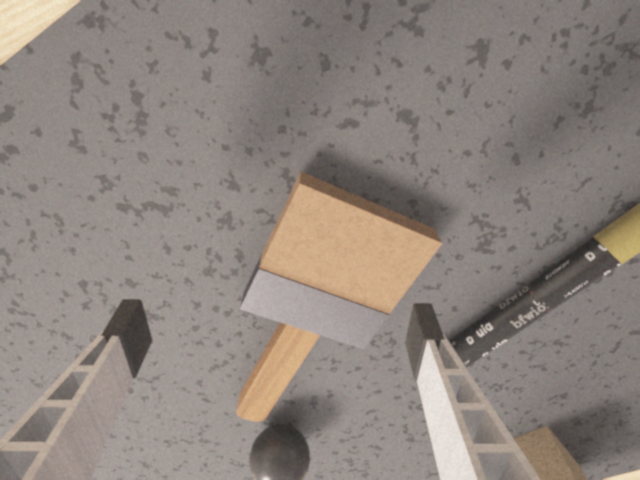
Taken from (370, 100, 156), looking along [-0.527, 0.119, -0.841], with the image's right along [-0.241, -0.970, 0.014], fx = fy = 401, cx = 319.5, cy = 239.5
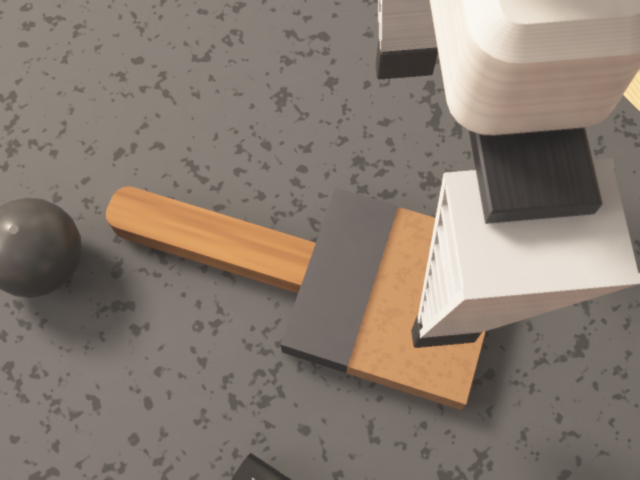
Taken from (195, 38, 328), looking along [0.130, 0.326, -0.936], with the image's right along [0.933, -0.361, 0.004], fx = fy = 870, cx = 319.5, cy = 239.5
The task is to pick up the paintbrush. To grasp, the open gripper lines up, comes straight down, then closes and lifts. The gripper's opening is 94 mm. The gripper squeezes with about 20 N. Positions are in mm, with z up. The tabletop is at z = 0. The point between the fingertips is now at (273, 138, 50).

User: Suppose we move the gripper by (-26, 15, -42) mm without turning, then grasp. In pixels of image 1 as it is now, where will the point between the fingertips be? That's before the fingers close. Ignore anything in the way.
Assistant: (271, 303)

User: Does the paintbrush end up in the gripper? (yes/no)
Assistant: no

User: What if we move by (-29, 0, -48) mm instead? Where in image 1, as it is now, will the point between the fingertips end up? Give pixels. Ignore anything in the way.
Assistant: (303, 294)

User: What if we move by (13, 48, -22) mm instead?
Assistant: (160, 281)
